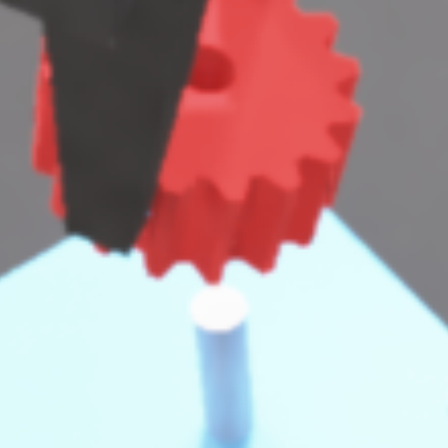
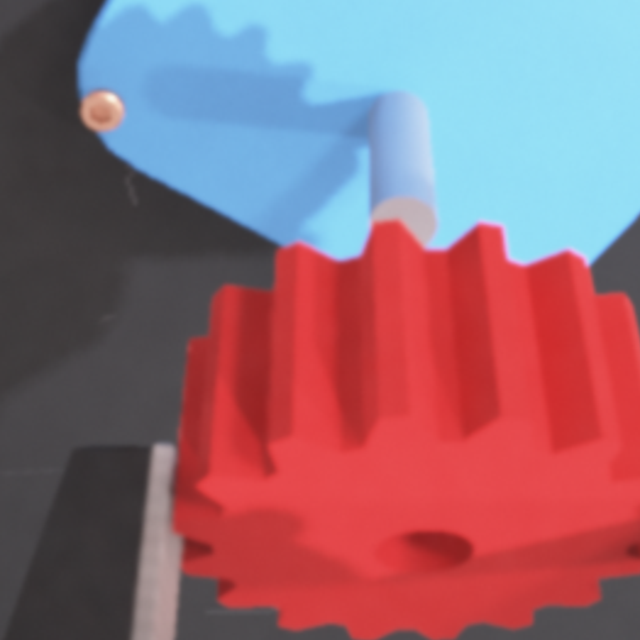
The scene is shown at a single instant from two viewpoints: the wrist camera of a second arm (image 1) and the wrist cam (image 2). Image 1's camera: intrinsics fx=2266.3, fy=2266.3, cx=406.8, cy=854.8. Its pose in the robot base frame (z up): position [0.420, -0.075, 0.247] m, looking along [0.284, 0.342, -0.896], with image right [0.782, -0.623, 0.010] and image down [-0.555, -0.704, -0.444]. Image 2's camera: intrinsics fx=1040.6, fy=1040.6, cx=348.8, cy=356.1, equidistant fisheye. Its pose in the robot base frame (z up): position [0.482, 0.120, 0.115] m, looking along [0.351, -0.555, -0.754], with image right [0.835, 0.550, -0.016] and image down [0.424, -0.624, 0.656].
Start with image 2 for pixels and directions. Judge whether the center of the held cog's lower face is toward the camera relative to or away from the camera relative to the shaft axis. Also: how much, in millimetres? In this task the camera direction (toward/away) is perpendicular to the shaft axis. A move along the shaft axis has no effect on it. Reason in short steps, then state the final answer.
Image 2: leading end at (414, 375), shaft at (403, 225)
Image 1: leading end at (185, 160), shaft at (218, 308)
Let g be the gap along the axis, d the offset away from image 2's camera, and s the offset to the right in image 2
s ≈ 0.4 mm
In image 2 it looks 11.1 mm out along the axis: 0.56 g + 0.83 d = 11.1
In image 1 it looks 16.0 mm out along the axis: 0.64 g - 0.27 d + 0.72 s = 16.0
Solving: g = 23.5 mm, d = -2.5 mm
Final answer: Toward, 2.5 mm

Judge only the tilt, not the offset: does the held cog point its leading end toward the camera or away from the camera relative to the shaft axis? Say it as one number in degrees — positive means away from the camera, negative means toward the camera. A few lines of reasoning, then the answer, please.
If it were straight, the held cog would be seen about 42° from end-on
It's seen about 55° from end-on
Its back end leans 55 - 42 = 13° away from the camera, so its leading end points toward the camera
Final answer: -13

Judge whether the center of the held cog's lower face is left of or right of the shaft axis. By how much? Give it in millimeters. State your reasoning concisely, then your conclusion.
Leading end at (414, 375), shaft at (403, 225)
Gap along the axis ≈ 23.4 mm
Pushed straight on, it lands at (406, 204)
Its miss has a component of 3.9 px right
Scale that way ≈ 10.85 px/mm
Offset = 3.9 / 10.85 = 0.4 mm
Final answer: Right, 0.4 mm
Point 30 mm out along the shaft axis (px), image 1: (200, 123)
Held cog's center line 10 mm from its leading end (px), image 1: (198, 97)
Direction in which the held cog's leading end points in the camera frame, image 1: [-0.23, 0.39, 0.89]
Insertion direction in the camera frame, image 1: [-0.01, 0.44, 0.90]
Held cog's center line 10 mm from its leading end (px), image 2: (421, 494)
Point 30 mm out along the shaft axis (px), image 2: (413, 463)
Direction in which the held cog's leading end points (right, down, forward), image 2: [-0.01, -0.81, 0.59]
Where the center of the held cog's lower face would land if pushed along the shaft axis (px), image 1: (200, 302)
